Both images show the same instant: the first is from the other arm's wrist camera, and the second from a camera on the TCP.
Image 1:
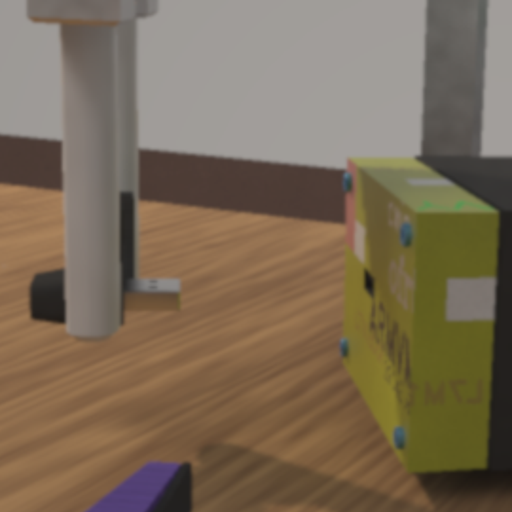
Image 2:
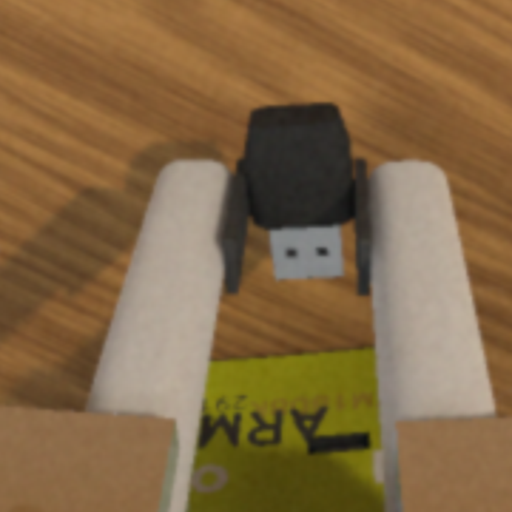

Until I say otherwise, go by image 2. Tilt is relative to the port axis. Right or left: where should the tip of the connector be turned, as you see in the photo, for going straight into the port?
right
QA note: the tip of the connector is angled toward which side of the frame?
Left
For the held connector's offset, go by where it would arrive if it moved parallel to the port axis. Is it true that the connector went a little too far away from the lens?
Yes
